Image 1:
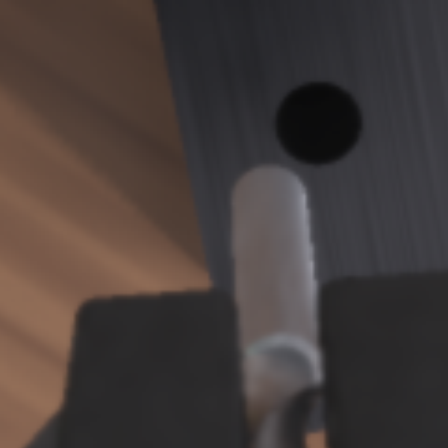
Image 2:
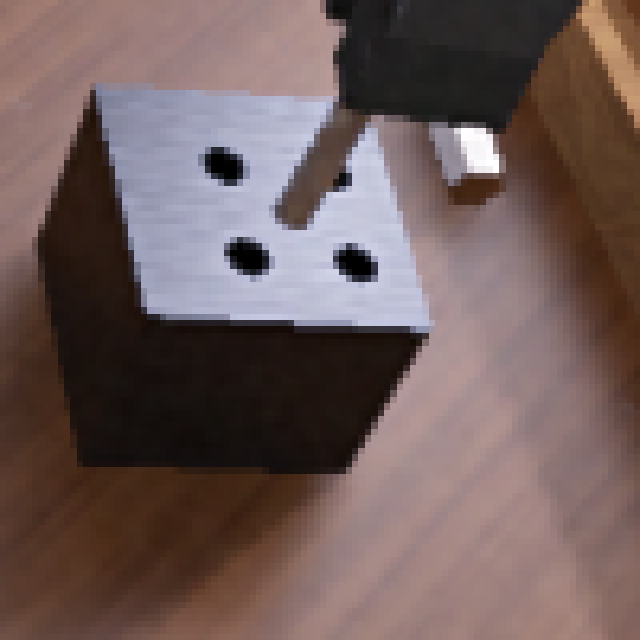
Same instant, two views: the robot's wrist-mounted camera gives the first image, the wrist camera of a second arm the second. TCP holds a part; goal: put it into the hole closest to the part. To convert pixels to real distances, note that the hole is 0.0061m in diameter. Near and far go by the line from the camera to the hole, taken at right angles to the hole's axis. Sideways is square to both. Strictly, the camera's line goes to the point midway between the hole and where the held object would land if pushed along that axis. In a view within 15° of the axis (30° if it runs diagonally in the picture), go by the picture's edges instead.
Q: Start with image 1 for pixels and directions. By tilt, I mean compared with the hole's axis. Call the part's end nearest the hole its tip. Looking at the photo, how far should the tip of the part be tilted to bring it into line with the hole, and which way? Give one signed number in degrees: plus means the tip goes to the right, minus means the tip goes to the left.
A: -2°

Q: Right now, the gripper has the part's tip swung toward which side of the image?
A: Right

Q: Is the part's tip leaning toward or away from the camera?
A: It's leaning toward the camera.

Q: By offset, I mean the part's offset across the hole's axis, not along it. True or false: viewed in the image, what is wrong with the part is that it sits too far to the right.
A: False

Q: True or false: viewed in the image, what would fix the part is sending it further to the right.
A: True

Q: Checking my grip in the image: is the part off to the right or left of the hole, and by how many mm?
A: Left, 4.2 mm
